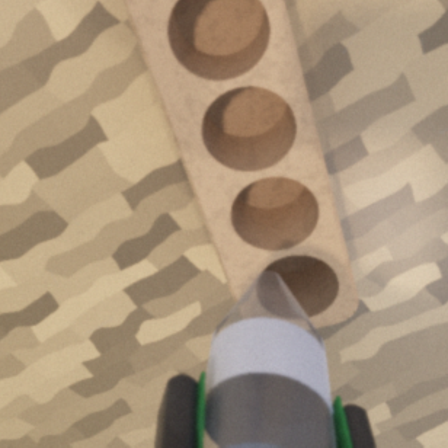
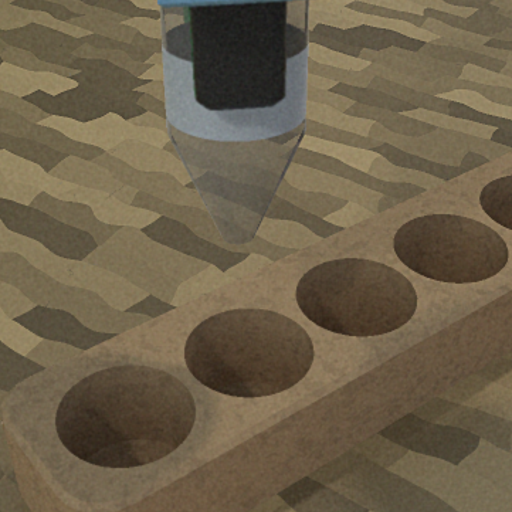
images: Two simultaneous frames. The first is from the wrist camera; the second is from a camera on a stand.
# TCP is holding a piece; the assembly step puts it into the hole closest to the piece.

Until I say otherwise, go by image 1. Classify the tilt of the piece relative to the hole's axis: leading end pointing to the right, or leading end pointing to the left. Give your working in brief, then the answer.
Leading end at [268, 280]
30 mm back along its center line: [267, 371]
If it were straight, that would be at [279, 374]
The difference has a component of 12.3 px to the left
At about 4.4 px/mm, that's 12.3 / 4.4 = 2.8 mm
Its back end leans asin(2.8 / 30) = 5° that way, so its leading end points to the right
=> right
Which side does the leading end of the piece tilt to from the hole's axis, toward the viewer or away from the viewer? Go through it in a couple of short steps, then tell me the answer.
Leading end at [268, 280]
30 mm back along its center line: [267, 371]
If it were straight, that would be at [279, 374]
The difference has a component of 3.9 px toward the viewer
At about 3.16 px/mm, that's 3.9 / 3.16 = 1.2 mm
Its back end leans asin(1.2 / 30) = 2° that way, so its leading end points away from the viewer
=> away
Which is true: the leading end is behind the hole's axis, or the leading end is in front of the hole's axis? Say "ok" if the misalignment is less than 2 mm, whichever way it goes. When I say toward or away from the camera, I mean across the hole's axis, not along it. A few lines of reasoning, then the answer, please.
Image 1: leading end at [268, 280], hole at [274, 214]
Image 2: leading end at [237, 236], hole at [249, 350]
Let g be the gap along the axis, d the offset away from image 1's camera, and s the offset to the right in image 1
s ≈ -4.6 mm
In image 1 it looks 17.5 mm out along the axis: 0.59 g + 0.81 d + 0.02 s = 17.5
In image 2 it looks 24.2 mm out along the axis: 0.73 g - 0.34 d - 0.6 s = 24.2
Solving: g = 29.5 mm, d = 0.2 mm
=> ok
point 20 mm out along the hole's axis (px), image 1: [281, 254]
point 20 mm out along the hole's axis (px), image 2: [249, 283]
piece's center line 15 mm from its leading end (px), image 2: [237, 171]
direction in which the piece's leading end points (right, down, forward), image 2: [0.00, 0.80, 0.60]
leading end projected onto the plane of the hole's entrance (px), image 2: [238, 339]
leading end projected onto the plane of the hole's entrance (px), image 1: [261, 217]
